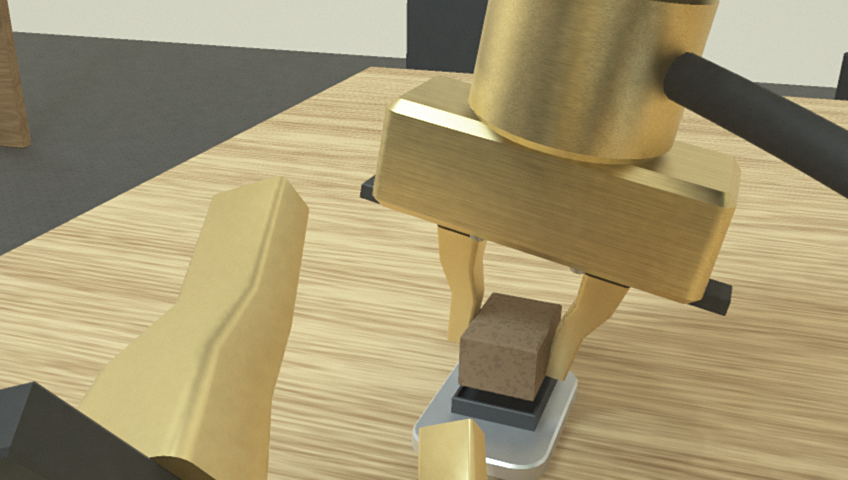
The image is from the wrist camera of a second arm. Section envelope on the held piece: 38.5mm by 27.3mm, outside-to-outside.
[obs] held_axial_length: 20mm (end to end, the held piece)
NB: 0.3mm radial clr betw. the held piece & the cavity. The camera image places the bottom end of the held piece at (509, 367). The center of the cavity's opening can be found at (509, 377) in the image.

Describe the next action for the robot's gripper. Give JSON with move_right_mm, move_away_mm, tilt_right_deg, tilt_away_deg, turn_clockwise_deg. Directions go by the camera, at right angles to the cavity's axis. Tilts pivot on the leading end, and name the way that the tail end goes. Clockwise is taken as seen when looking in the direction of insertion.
{"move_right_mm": 0.0, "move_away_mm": 0.1, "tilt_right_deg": 0, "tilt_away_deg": 0, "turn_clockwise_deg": 0}

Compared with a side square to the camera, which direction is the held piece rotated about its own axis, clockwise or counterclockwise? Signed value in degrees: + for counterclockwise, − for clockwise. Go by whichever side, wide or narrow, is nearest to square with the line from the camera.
-14
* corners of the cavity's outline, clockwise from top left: (488, 346), (558, 360), (532, 413), (456, 396)
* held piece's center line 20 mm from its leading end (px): (513, 319)
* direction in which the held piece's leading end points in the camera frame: [-0.02, 0.92, 0.39]
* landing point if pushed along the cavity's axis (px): (509, 377)
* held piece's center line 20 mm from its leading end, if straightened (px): (513, 319)
